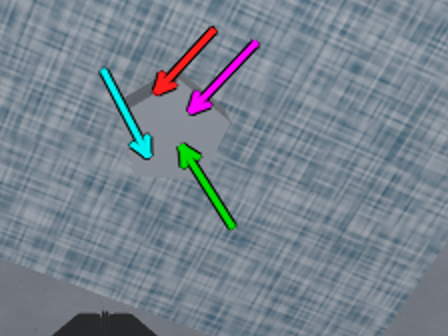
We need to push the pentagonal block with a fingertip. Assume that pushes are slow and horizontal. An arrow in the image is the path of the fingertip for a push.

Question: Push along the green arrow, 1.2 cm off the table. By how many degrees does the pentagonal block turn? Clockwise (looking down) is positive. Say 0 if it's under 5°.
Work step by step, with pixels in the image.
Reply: The push goes from [232, 226] to [182, 147].
In the image, it goes mostly up.
The center of mass is at [171, 128].
The push's line passes through the center of mass.
Pushing up, through the center of mass, slides it with almost no turn.
Answer: 0
